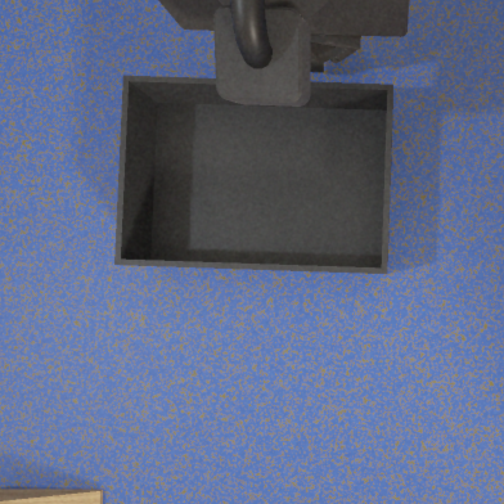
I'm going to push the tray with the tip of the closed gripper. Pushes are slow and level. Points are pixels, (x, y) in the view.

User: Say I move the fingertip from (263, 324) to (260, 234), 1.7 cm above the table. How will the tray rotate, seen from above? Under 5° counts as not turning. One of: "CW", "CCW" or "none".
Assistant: none
